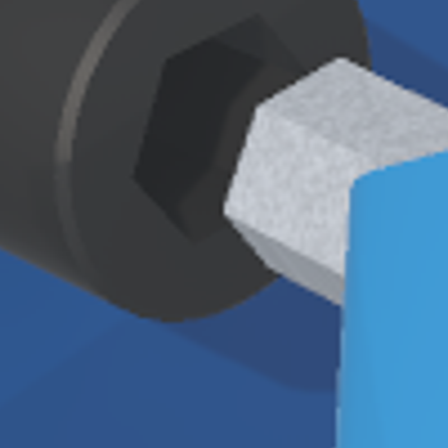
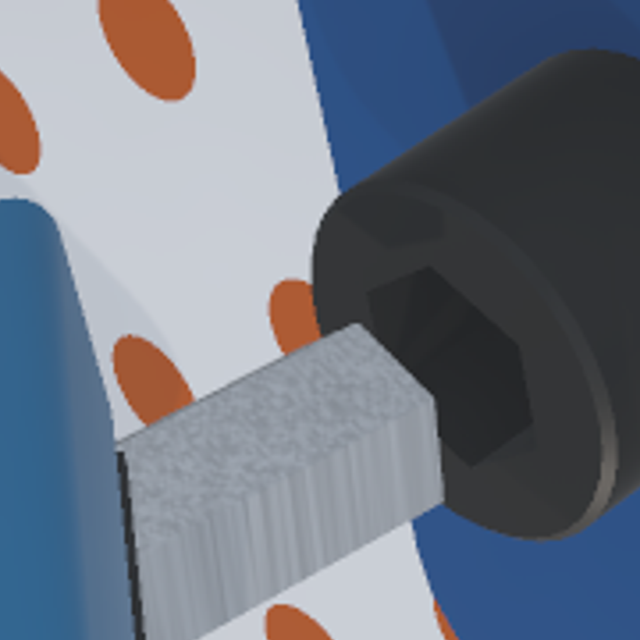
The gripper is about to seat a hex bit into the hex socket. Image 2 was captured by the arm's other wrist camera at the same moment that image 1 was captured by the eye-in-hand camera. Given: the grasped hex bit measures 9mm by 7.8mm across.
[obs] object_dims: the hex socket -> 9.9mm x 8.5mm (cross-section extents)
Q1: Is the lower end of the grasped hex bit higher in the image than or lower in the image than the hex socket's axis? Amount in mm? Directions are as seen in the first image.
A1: 0.1 mm higher
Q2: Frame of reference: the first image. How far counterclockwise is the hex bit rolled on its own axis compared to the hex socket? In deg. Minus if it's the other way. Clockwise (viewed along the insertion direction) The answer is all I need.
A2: 1
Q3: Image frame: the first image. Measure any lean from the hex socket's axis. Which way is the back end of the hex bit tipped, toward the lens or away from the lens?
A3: Away from the lens
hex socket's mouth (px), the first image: (225, 129)
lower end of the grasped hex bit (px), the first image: (294, 158)
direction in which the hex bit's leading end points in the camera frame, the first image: [-0.79, -0.39, 0.48]
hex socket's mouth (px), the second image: (450, 369)
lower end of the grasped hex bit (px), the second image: (378, 419)
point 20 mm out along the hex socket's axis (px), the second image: (81, 629)
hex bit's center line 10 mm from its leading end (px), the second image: (189, 520)
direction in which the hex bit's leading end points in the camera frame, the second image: [0.79, -0.42, 0.45]
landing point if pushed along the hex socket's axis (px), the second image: (449, 368)
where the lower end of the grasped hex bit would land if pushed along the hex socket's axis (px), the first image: (226, 128)
